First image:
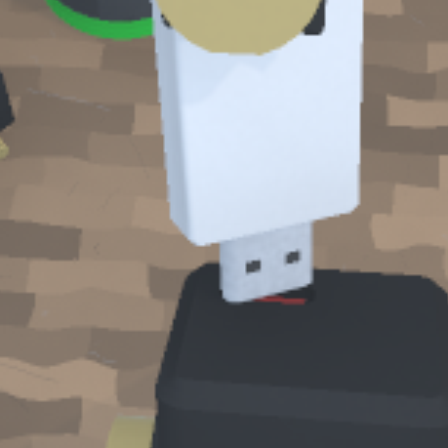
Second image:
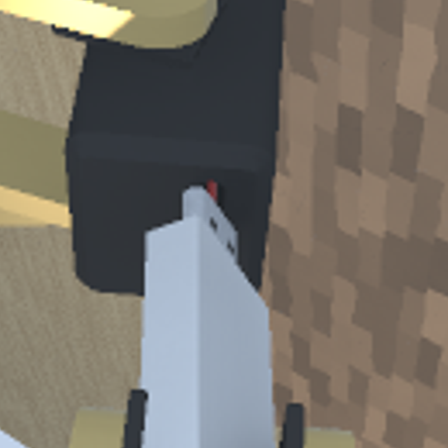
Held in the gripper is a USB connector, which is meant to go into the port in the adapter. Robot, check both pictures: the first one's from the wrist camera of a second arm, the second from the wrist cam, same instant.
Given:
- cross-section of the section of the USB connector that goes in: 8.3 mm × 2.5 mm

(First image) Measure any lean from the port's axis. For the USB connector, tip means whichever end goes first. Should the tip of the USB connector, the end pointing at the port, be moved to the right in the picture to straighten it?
No
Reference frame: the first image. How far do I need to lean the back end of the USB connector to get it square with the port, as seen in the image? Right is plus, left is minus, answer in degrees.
3°
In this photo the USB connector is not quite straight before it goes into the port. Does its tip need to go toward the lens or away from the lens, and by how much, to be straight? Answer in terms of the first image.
Away from the lens, 5°
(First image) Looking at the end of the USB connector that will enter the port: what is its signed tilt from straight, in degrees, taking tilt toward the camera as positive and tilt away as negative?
5°
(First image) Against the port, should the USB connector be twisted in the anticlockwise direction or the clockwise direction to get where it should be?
clockwise
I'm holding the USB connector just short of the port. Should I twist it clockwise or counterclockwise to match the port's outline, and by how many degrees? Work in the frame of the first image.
Clockwise, 29 degrees.
